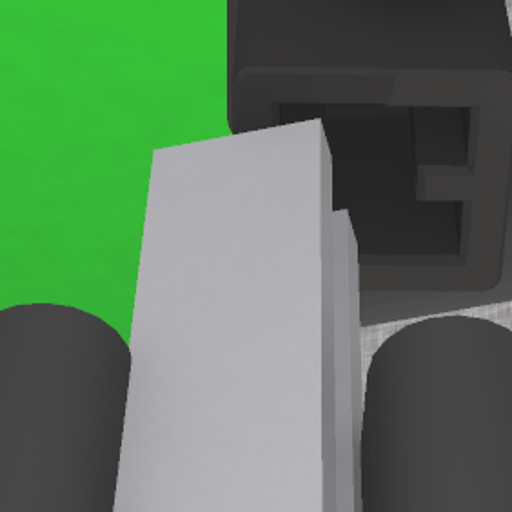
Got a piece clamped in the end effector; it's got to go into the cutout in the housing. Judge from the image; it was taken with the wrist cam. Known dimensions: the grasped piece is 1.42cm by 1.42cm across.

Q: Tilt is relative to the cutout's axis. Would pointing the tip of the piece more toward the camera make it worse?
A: Yes

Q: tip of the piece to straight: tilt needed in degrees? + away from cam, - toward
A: +2°

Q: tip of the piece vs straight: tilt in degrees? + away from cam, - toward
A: -2°

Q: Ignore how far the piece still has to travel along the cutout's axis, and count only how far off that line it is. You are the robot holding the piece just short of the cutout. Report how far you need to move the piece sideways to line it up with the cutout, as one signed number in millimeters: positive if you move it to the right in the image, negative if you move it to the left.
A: +10 mm

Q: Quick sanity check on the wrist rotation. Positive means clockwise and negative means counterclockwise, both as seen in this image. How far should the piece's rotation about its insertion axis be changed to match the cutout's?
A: 15°

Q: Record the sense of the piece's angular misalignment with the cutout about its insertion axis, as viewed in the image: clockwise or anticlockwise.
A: anticlockwise

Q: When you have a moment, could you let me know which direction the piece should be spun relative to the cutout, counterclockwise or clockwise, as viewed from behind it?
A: Clockwise

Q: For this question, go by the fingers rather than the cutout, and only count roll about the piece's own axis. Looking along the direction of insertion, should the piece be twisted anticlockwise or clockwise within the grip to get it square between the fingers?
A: clockwise

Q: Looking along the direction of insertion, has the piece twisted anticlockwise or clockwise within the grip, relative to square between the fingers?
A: anticlockwise

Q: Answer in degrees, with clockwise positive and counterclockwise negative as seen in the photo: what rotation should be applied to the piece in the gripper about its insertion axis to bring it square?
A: +16°
